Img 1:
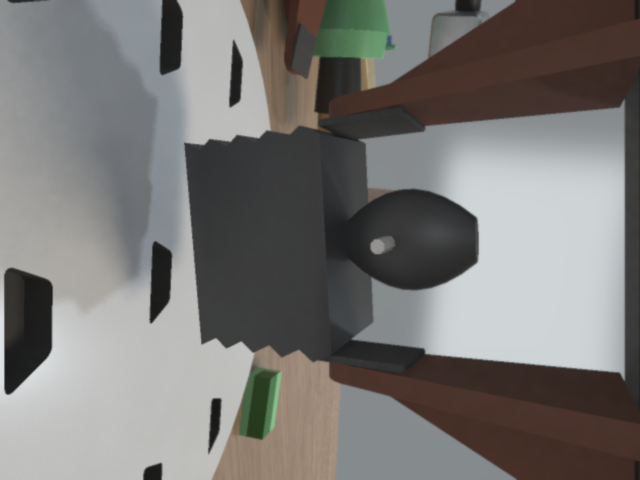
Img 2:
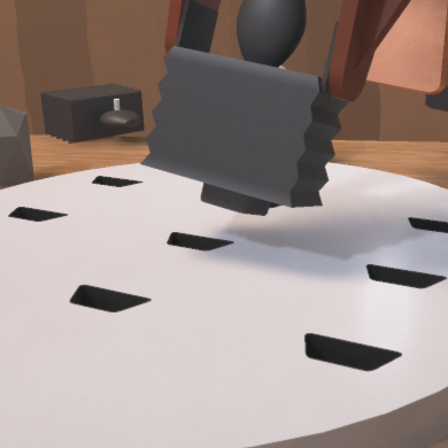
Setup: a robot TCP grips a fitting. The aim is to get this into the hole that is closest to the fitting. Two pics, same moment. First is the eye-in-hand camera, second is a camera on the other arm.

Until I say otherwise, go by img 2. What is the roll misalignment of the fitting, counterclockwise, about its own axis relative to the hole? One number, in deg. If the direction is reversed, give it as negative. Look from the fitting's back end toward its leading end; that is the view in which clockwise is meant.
2
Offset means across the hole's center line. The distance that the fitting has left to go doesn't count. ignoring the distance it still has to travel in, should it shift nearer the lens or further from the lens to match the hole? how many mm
further from the lens, 7 mm
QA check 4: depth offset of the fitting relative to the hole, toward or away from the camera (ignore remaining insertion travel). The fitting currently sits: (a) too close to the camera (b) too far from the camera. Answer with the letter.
a
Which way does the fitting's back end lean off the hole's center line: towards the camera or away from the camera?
Away
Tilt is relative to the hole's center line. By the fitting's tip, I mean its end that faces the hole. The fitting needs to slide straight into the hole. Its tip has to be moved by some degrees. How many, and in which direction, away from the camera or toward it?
10 degrees, away from the camera.
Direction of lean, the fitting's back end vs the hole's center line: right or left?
Right
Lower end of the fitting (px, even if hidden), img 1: (209, 240)
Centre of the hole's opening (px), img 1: (161, 280)
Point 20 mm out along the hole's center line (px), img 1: (234, 290)
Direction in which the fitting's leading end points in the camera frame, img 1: [-0.88, 0.00, 0.48]
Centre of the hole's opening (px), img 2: (195, 242)
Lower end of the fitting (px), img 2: (227, 207)
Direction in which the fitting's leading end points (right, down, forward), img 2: [-0.23, 0.97, 0.08]
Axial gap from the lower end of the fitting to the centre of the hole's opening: 12 mm
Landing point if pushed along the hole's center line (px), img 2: (229, 249)
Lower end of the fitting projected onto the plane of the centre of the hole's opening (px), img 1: (165, 234)
